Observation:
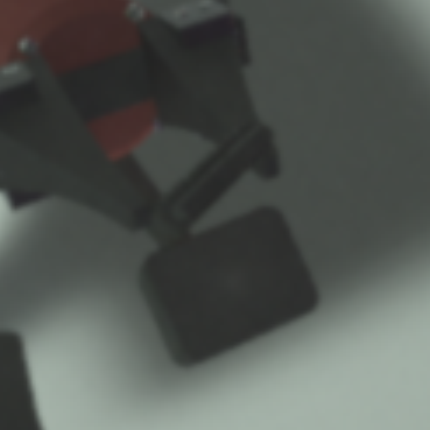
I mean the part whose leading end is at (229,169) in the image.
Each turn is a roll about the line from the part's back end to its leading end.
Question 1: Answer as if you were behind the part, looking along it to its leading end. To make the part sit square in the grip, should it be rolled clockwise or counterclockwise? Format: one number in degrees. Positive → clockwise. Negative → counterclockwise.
-22.2
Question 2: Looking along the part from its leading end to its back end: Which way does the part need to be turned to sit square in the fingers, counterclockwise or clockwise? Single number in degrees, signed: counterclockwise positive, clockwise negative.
-22.2
